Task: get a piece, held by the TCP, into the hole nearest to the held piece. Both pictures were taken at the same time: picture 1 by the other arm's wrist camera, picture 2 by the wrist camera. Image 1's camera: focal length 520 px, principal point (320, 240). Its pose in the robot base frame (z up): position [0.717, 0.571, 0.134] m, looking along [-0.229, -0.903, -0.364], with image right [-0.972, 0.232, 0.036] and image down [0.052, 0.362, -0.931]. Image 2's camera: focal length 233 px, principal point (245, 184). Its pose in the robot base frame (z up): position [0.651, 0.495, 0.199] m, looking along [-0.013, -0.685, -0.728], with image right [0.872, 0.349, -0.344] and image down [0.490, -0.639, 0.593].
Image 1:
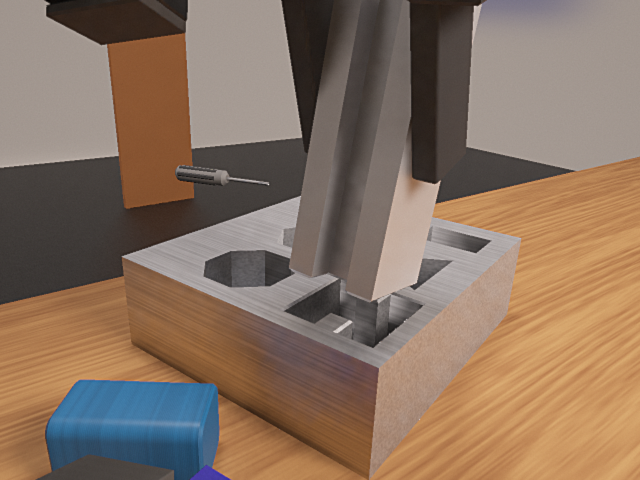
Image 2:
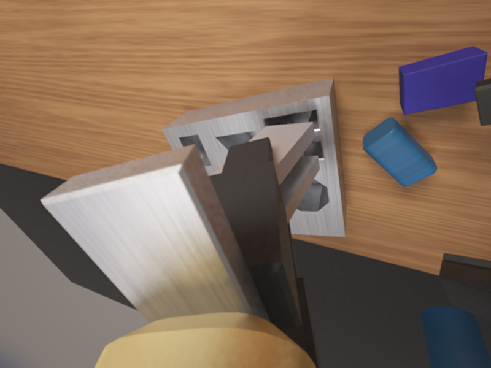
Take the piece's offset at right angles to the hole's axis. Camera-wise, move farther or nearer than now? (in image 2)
Farther
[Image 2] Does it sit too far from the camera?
No.
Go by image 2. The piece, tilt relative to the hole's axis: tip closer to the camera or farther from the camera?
Closer
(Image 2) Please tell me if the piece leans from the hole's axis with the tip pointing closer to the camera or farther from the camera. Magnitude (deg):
3° closer
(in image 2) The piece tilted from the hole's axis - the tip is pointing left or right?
Right
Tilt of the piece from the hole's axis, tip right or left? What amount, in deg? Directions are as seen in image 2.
10° right
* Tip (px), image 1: (353, 278)
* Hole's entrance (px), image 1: (354, 306)
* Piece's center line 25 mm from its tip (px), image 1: (367, 209)
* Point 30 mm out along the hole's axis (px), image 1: (360, 228)
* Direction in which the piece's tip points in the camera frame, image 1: [-0.17, 0.95, 0.24]
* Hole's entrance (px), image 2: (293, 139)
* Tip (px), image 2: (293, 146)
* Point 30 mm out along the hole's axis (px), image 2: (284, 160)
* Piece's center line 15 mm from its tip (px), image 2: (284, 157)
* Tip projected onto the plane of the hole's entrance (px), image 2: (296, 138)
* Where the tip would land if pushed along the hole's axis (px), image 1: (351, 308)
